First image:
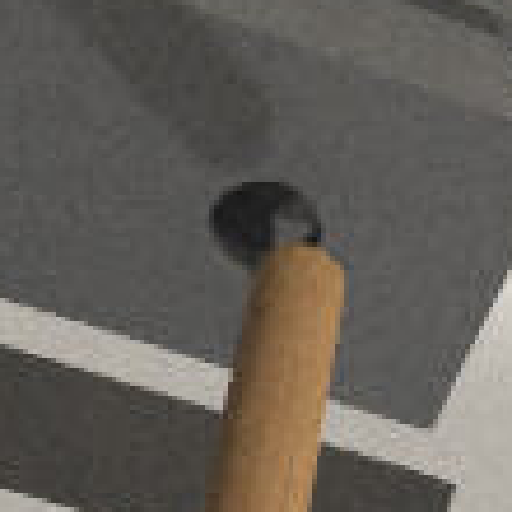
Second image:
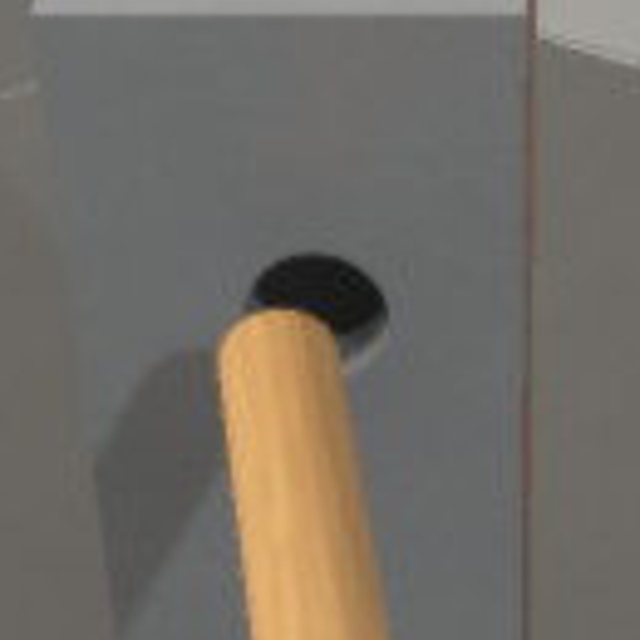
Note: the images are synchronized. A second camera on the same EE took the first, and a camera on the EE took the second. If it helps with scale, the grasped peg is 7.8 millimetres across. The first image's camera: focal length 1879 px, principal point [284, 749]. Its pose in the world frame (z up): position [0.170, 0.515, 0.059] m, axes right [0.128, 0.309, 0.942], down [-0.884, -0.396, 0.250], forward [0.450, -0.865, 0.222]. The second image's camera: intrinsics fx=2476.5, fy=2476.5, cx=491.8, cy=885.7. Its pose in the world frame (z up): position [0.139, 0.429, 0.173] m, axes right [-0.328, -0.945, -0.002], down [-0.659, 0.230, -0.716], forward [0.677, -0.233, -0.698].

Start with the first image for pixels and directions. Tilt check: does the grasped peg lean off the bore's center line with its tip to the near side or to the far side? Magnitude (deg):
8 degrees to the near side
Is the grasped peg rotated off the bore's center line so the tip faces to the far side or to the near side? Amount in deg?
8 degrees to the near side
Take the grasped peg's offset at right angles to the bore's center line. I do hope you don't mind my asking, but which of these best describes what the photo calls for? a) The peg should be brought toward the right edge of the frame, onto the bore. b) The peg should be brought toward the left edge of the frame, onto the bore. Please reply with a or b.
b
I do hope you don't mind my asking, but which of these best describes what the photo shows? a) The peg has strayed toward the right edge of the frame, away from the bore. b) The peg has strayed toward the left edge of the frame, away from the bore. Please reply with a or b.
a
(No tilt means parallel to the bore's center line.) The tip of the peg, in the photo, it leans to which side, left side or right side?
right
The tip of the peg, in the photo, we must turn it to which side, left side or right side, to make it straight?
left
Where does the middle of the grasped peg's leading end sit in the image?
[298, 282]
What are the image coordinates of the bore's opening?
[264, 233]
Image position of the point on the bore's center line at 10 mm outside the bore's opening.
[261, 293]
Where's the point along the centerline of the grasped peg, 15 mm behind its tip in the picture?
[275, 403]
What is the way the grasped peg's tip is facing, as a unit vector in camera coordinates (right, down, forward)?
[0.12, -0.78, 0.61]
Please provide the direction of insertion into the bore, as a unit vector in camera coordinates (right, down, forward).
[0.02, -0.70, 0.72]
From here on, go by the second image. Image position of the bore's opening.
[316, 318]
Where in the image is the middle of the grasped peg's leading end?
[278, 360]
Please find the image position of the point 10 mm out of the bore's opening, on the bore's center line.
[307, 399]
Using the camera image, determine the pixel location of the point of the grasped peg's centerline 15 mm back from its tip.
[300, 506]
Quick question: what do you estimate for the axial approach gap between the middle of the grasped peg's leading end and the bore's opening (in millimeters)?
10
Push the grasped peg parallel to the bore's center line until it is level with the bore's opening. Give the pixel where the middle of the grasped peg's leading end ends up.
[289, 283]
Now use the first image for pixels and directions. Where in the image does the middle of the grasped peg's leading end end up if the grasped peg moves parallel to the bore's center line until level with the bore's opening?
[299, 225]
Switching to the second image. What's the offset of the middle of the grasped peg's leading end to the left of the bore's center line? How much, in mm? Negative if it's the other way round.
+2
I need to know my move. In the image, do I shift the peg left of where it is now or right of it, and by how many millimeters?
Right of it, 2 mm
